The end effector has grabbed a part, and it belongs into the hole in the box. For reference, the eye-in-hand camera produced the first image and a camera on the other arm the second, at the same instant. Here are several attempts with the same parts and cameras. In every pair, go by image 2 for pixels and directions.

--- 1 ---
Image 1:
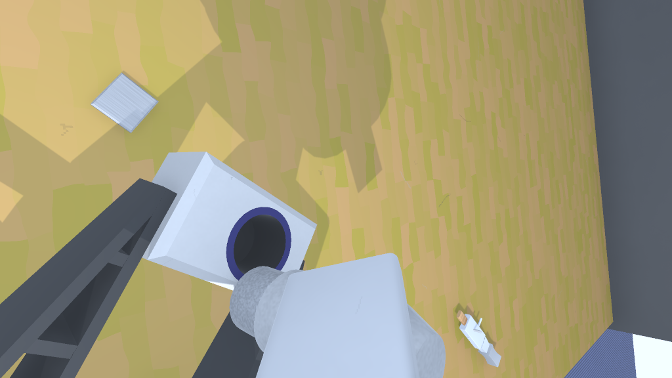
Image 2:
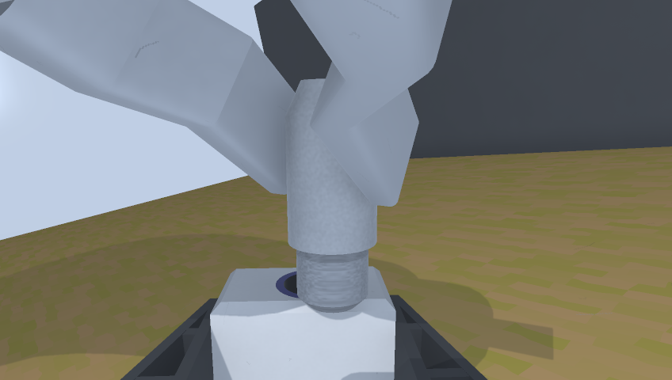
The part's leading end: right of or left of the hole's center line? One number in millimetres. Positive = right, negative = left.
3.8

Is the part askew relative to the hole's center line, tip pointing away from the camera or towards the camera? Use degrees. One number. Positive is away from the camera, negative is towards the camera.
0
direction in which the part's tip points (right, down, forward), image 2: [0.00, 0.98, 0.20]

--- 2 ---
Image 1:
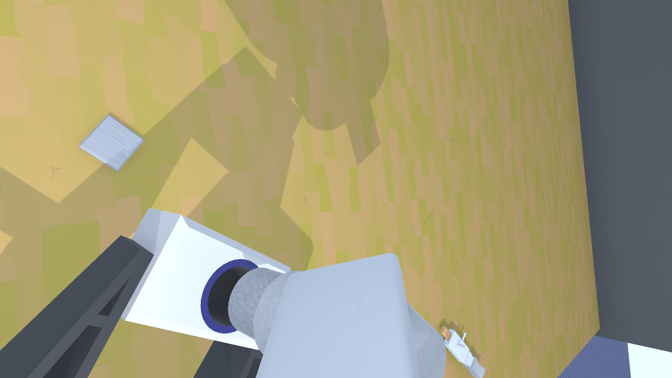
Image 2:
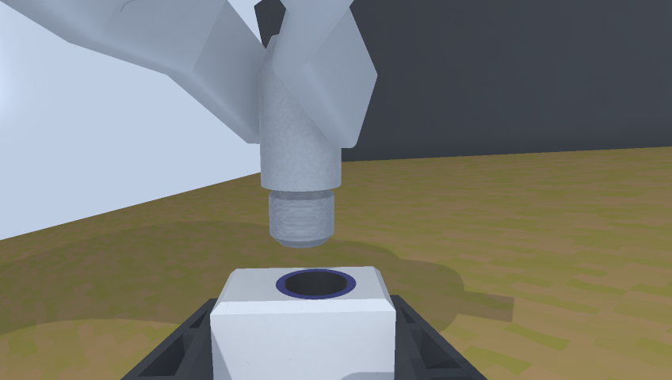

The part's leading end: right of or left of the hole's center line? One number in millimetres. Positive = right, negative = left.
-3.3

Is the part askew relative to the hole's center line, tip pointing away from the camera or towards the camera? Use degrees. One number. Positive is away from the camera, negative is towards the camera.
0
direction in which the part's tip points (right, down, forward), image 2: [0.00, 0.98, 0.19]
